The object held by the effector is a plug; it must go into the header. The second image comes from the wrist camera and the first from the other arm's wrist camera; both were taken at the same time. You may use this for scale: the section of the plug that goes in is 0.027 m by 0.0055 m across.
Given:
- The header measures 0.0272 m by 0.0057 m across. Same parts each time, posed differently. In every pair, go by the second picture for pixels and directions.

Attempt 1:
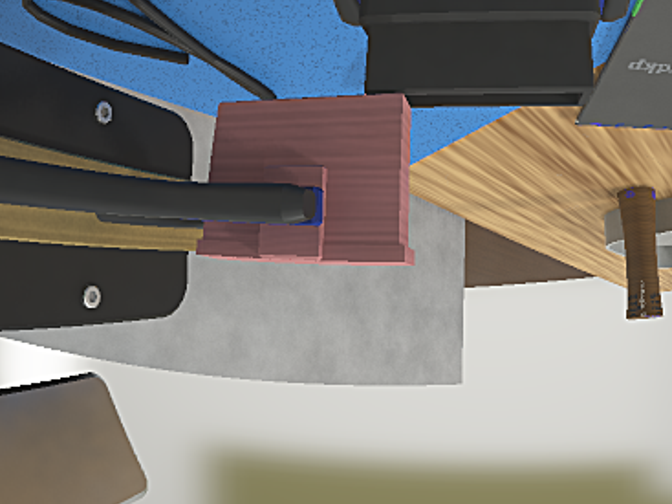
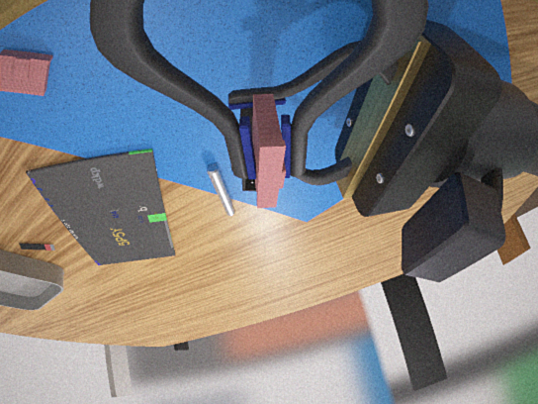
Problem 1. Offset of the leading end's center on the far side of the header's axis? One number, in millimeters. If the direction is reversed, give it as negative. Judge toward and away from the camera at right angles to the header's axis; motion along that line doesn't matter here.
-22.9
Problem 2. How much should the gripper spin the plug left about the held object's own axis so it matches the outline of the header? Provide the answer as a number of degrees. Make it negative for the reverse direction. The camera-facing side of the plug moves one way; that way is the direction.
-1.0
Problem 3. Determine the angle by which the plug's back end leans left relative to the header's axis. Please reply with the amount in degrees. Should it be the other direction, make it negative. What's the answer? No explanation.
-6.6
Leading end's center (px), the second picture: (261, 127)
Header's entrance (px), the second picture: (253, 169)
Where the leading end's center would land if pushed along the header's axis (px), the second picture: (261, 125)

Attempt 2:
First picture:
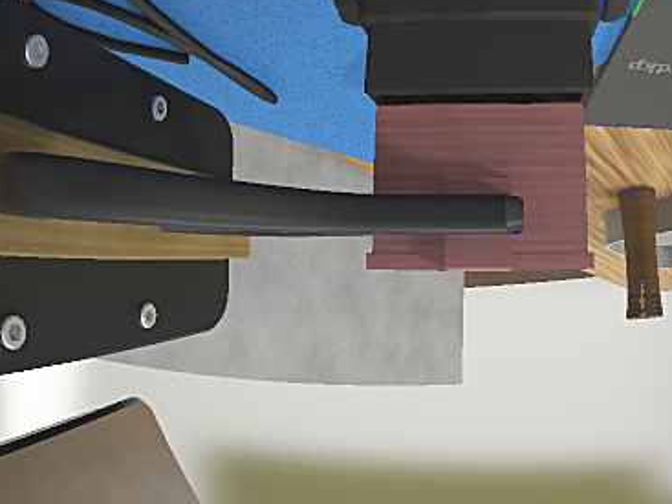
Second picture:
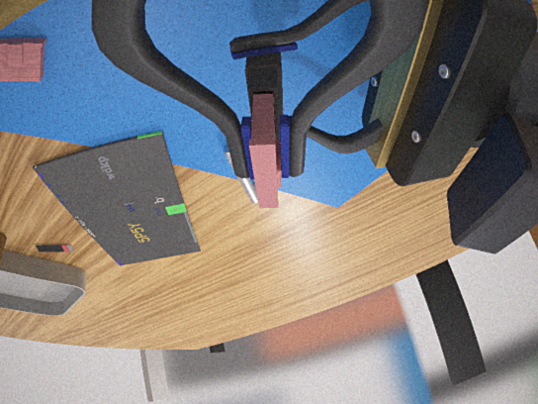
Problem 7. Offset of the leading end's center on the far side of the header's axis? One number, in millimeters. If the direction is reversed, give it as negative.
0.0
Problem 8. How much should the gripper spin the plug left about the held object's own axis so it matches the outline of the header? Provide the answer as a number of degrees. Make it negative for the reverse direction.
0.0
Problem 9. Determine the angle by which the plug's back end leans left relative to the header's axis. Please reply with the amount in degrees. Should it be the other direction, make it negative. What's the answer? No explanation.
0.0
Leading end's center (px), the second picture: (266, 127)
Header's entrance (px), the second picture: (266, 125)
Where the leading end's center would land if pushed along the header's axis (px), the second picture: (266, 125)

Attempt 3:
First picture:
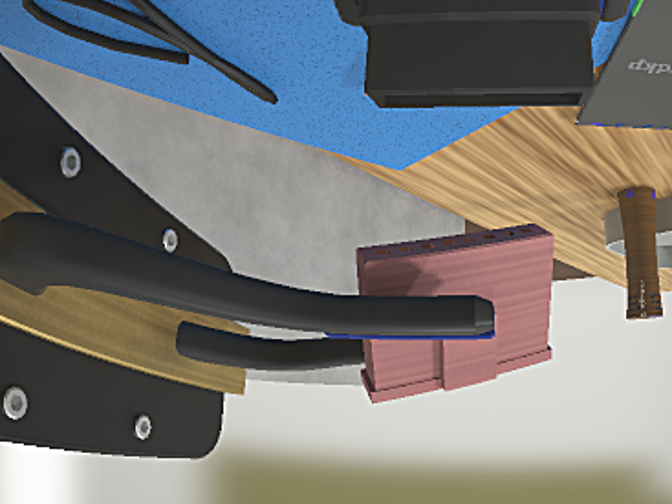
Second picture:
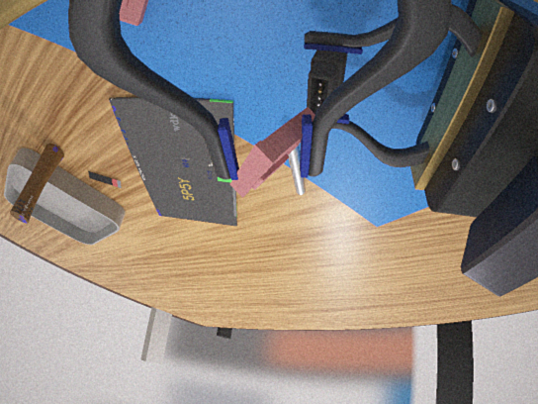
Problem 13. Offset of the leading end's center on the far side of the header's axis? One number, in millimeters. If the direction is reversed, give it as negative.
-2.2
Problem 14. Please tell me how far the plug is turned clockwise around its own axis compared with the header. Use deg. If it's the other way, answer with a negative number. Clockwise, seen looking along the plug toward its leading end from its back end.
28.1
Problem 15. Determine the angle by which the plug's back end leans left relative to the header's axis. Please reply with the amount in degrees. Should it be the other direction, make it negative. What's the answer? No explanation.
20.7
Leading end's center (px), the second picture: (295, 135)
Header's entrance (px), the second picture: (317, 110)
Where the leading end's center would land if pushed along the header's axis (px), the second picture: (310, 102)
